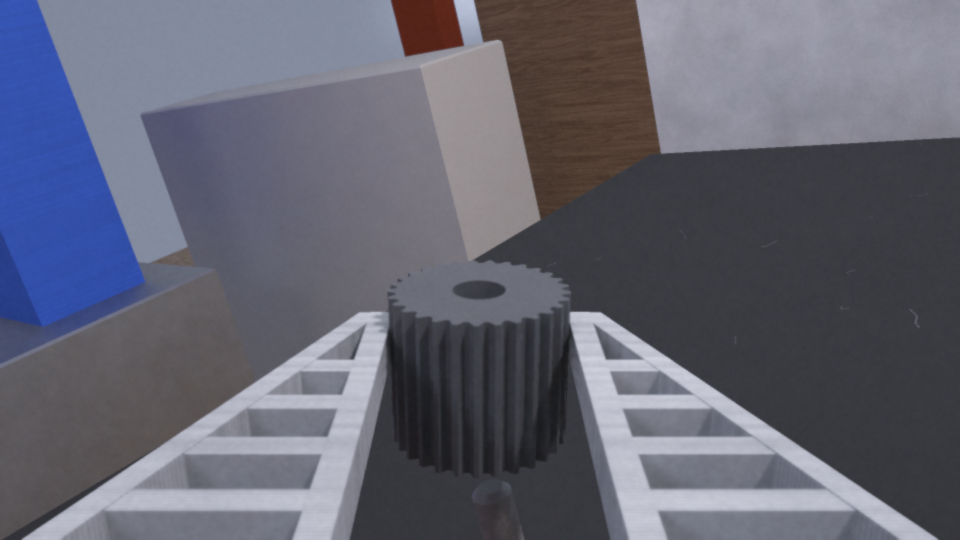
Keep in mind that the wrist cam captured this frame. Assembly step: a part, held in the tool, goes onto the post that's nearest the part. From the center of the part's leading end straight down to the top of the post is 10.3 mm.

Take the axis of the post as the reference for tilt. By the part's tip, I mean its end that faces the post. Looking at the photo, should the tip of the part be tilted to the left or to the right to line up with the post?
To the right.

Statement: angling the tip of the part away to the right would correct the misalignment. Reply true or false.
true

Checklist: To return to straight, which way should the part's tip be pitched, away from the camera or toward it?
The tip should be pitched 2° toward the camera.

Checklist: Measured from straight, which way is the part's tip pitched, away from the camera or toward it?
The tip is pitched 2° away from the camera.

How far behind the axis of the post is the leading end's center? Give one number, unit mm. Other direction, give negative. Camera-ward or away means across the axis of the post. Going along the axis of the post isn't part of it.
-0.1

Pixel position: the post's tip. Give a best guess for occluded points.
[489, 486]

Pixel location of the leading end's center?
[479, 429]

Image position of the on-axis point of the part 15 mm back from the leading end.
[479, 340]

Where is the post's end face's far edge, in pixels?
[488, 479]

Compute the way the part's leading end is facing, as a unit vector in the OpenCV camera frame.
[0.00, 0.94, 0.33]

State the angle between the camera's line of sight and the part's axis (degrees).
60

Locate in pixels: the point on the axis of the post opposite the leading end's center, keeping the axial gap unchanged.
[475, 430]

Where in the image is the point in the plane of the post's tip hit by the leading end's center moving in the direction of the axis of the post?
[494, 485]
